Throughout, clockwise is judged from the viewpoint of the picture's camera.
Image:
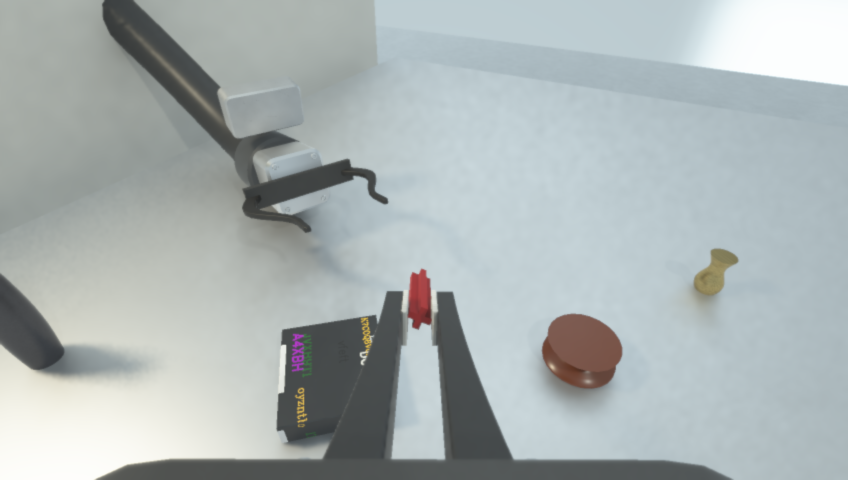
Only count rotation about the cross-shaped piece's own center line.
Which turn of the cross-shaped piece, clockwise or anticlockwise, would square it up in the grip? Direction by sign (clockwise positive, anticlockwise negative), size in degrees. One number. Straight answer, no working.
-21
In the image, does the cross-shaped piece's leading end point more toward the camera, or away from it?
Away
